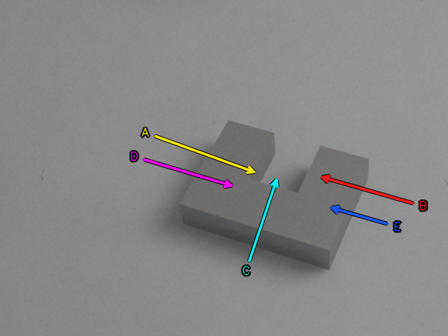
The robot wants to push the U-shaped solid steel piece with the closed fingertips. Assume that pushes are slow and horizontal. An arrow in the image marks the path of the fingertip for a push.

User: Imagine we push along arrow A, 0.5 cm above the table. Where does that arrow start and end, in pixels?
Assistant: From (155, 136) to (253, 171)

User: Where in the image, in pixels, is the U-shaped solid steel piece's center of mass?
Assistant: (274, 195)

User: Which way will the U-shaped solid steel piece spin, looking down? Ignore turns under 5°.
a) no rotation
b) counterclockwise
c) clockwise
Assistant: c
